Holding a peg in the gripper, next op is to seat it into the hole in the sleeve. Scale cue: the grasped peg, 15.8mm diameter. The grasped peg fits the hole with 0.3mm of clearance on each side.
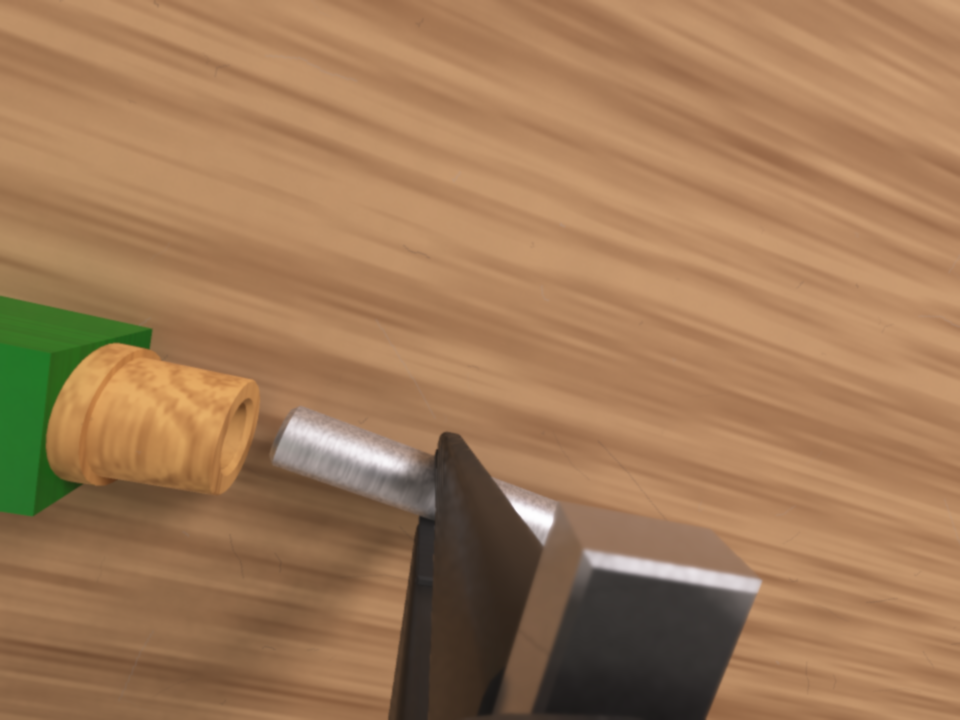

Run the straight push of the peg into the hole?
No. Tilt the peg's back end 9° up in the image and 4° toward the camera, pivoting on its tip. Shift the peg 3 mm down in the image and 2 mm toward the camera. Then push it straight in.
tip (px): [281, 432]
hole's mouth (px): [238, 436]
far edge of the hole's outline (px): [247, 437]
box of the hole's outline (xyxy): [223, 403, 251, 470]
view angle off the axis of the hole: 75°
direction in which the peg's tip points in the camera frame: [-0.90, -0.39, -0.20]
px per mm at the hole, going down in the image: 4.3
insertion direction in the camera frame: [-0.96, -0.22, -0.17]
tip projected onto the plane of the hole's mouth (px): [243, 425]
